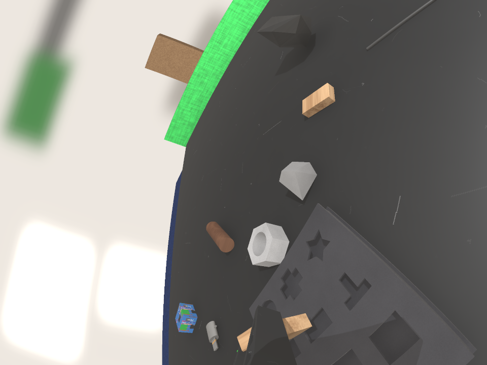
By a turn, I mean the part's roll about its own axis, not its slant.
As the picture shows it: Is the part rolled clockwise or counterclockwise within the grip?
clockwise
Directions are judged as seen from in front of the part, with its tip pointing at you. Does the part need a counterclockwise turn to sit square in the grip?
no
